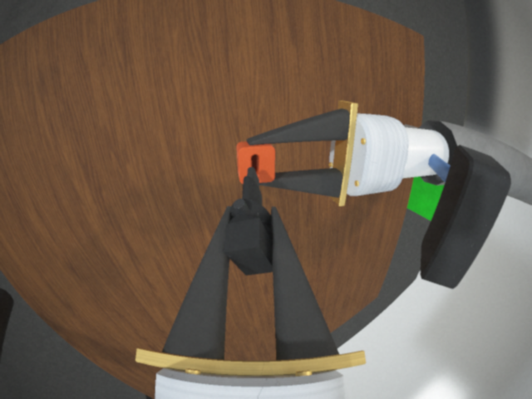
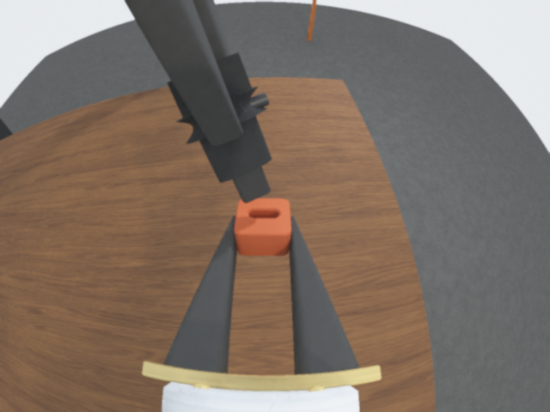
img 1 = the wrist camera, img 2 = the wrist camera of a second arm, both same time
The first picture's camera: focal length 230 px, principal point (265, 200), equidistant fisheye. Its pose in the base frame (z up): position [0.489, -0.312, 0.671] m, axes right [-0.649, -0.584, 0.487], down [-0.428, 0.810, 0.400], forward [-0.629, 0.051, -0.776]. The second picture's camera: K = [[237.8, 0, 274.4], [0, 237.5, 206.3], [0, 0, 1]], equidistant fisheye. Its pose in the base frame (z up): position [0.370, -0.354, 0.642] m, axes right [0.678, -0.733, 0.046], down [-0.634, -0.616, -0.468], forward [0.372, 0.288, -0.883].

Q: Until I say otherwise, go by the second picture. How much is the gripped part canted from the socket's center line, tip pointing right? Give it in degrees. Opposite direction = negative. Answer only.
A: 19

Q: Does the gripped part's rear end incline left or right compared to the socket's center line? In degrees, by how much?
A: 19° left

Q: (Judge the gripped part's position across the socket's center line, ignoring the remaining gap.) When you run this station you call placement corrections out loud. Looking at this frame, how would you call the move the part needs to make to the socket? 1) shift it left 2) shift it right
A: 2

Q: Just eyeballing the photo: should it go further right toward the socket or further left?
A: It should go further right.

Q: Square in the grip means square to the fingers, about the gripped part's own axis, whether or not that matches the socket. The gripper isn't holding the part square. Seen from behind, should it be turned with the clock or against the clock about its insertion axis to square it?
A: It should be turned with the clock.

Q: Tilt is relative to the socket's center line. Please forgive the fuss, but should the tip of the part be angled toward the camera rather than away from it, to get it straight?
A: No

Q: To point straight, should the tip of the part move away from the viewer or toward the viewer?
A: away

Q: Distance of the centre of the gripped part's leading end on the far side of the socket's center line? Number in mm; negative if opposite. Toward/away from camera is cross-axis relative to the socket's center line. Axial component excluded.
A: 2.8

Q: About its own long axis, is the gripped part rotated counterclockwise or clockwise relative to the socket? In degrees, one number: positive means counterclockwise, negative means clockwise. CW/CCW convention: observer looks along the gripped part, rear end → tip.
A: 18

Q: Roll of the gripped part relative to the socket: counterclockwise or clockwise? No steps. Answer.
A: Counterclockwise

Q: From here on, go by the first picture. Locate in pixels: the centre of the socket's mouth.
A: (255, 165)

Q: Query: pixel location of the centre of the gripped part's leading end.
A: (253, 174)

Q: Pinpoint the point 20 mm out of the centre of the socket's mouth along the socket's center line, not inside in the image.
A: (260, 176)

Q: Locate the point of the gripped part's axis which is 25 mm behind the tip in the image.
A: (252, 204)

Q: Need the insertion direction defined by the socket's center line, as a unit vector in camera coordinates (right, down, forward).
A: [-0.19, -0.47, 0.86]

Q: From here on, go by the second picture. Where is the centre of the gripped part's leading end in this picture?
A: (257, 196)

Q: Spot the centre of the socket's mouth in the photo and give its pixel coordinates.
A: (263, 213)

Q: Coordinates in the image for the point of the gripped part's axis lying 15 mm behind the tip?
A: (245, 168)

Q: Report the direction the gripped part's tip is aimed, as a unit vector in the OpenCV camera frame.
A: [0.32, 0.78, 0.54]

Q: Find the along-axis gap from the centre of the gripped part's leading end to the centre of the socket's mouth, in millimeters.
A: 8.5

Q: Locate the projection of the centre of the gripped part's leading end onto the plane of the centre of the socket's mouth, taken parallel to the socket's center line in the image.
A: (257, 209)

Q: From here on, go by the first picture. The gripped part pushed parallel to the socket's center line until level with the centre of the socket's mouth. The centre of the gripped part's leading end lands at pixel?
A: (251, 170)
